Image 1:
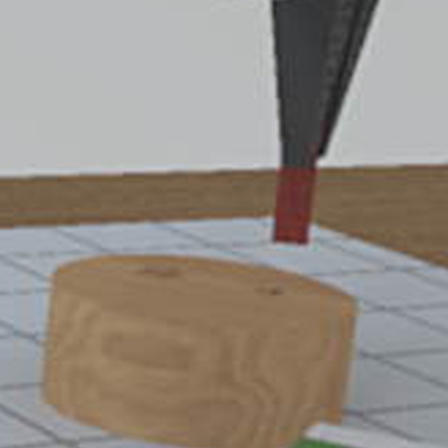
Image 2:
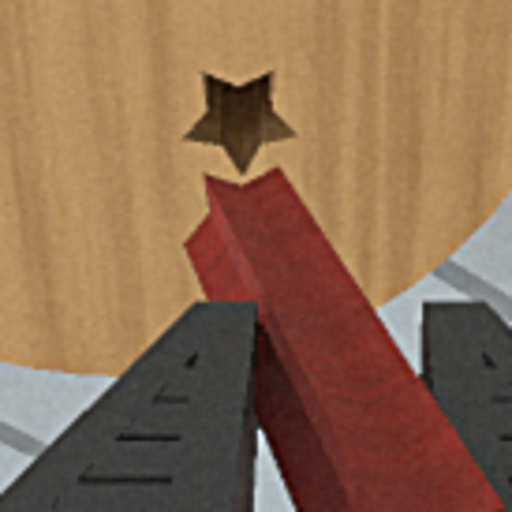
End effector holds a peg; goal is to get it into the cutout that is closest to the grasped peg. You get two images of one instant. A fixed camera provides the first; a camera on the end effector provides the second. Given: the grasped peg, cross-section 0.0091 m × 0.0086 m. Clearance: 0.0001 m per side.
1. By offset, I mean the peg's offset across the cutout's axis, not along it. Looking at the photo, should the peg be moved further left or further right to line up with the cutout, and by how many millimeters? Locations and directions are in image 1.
Further left, 2.8 mm
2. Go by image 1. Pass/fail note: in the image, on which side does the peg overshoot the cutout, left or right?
Right
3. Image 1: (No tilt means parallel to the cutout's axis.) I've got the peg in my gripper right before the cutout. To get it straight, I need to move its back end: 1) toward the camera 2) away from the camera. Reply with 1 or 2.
1
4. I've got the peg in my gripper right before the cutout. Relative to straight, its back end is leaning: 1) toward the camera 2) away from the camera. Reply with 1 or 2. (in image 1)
2
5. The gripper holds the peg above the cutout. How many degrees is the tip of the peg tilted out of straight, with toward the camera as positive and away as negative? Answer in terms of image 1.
+10.7°
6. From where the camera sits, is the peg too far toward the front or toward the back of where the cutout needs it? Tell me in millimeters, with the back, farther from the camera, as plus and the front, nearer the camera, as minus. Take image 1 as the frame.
-0.8 mm
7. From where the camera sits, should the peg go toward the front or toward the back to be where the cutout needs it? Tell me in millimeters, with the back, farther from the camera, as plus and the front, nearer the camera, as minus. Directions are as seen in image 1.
+0.8 mm
